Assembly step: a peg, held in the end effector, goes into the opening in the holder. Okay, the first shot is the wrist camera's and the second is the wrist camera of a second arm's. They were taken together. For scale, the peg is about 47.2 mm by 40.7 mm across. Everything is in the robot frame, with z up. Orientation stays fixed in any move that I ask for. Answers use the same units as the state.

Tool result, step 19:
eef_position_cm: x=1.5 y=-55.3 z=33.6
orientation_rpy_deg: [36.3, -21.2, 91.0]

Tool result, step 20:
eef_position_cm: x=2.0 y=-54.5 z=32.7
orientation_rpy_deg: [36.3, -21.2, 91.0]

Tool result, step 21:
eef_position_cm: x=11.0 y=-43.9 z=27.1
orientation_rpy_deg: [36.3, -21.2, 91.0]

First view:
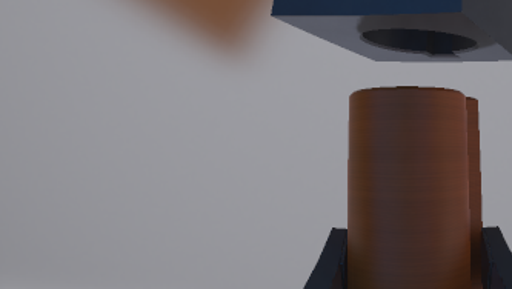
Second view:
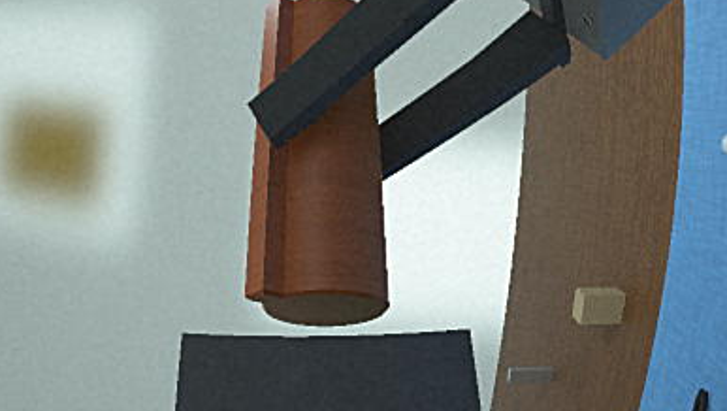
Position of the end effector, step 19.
x=1.5 y=-55.3 z=33.6

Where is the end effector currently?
x=11.0 y=-43.9 z=27.1
